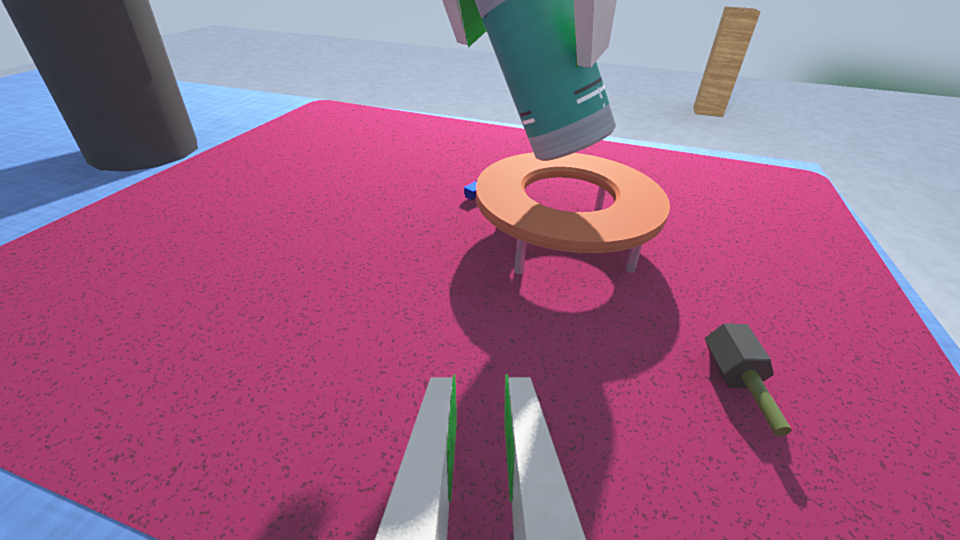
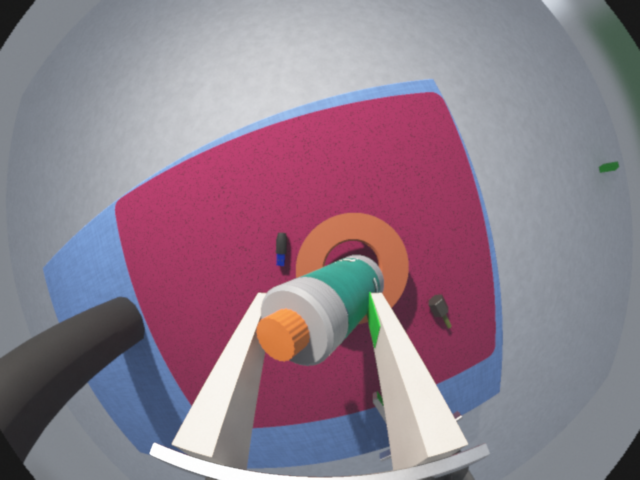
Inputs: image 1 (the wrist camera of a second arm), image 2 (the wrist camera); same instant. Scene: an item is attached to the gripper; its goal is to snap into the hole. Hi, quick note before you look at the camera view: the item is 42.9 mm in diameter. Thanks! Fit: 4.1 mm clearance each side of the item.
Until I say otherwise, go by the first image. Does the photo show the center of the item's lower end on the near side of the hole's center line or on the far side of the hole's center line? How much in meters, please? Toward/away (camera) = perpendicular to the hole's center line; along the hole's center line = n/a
Near side, 0.005 m
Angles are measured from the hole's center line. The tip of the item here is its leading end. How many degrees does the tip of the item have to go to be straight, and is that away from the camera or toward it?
10°, away from the camera
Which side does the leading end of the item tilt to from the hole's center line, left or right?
Right
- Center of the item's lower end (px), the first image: (575, 144)
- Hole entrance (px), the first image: (570, 187)
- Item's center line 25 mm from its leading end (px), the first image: (559, 97)
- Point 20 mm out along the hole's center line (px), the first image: (575, 153)
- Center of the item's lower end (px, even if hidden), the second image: (358, 281)
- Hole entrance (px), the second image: (352, 269)
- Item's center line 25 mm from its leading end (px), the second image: (346, 290)
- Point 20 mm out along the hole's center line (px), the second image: (356, 274)
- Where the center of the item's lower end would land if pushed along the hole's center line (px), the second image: (353, 274)
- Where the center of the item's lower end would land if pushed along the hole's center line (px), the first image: (568, 191)
